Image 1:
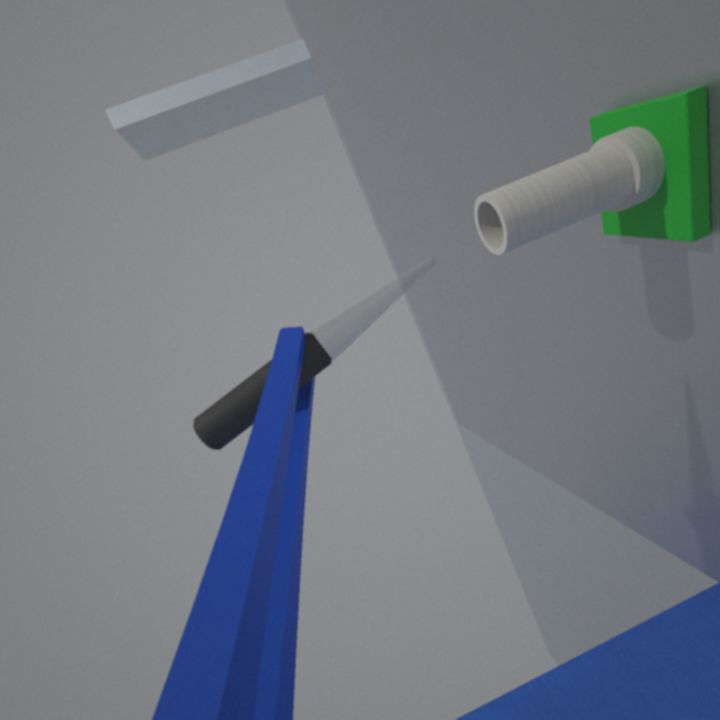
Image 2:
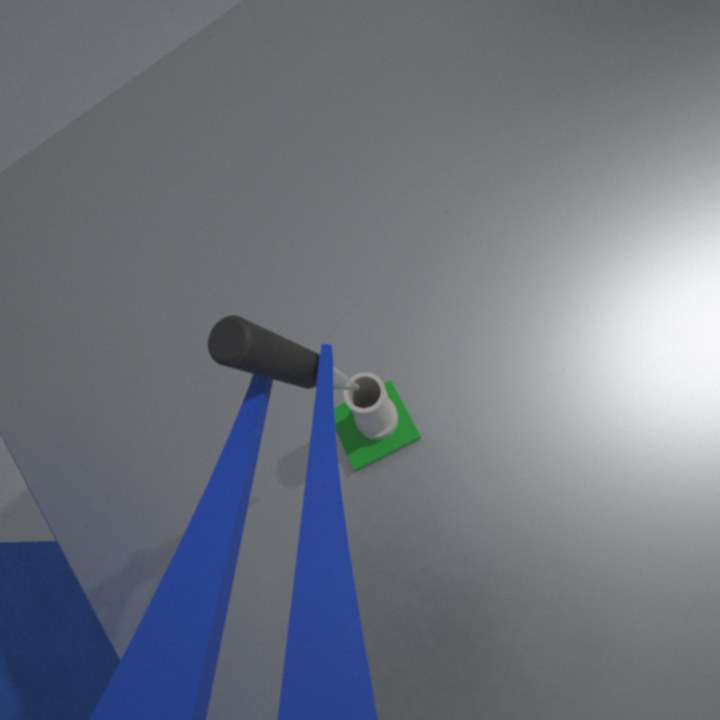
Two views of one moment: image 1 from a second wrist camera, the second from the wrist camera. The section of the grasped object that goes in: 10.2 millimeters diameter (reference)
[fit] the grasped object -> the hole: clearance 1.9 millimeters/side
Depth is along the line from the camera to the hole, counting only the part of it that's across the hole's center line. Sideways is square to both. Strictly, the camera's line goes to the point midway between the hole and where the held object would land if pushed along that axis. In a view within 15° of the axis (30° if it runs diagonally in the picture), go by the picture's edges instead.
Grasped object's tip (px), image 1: (433, 259)
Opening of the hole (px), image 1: (489, 225)
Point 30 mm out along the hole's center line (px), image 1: (395, 264)
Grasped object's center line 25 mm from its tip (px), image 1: (362, 314)
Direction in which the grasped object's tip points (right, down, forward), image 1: [0.79, -0.61, 0.05]
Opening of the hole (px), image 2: (364, 392)
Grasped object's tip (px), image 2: (356, 387)
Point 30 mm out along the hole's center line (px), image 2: (352, 367)
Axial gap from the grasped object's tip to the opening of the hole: 2.02 cm
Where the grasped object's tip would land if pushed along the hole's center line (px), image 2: (364, 402)
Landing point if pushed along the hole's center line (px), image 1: (498, 232)
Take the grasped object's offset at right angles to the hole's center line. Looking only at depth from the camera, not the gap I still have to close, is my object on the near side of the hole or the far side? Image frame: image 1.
It's on the near side.
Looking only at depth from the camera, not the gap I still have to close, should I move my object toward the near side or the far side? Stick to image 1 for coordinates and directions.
Toward the far side.
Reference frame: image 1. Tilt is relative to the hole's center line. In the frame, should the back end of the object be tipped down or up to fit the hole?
up
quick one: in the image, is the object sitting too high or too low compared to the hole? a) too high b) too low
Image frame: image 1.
b
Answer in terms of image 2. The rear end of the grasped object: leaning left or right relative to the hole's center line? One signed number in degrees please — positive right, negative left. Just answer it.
-14.0
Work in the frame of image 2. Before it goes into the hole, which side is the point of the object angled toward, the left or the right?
It's angled toward the right.
